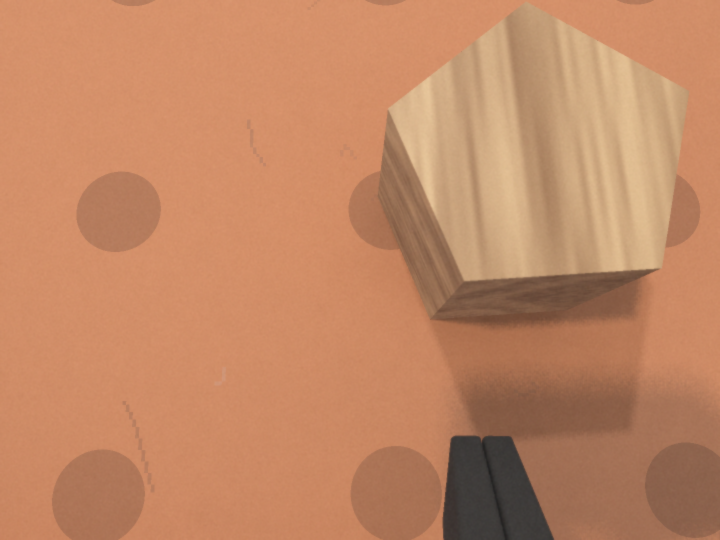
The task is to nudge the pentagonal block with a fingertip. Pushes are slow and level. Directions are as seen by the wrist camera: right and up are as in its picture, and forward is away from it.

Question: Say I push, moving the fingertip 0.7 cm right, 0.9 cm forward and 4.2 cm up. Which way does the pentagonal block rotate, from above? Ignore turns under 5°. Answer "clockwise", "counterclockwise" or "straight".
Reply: straight

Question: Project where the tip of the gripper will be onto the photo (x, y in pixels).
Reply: (506, 236)

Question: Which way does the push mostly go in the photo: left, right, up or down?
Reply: up

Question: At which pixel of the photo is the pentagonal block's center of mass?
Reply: (512, 191)

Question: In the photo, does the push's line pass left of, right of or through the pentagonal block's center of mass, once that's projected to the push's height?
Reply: Through it
